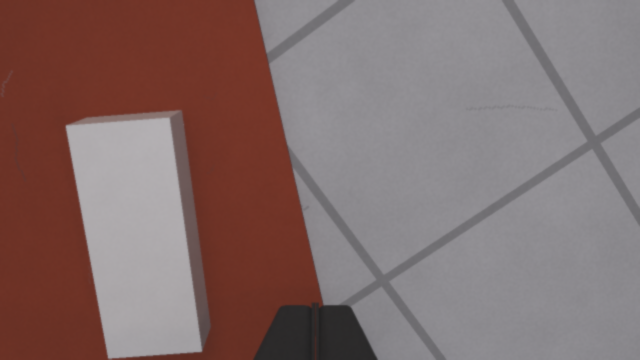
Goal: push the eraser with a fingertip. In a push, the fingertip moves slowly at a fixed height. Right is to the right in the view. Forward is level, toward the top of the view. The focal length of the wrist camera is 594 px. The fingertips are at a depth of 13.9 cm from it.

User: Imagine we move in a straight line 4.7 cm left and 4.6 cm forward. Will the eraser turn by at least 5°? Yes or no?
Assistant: Yes
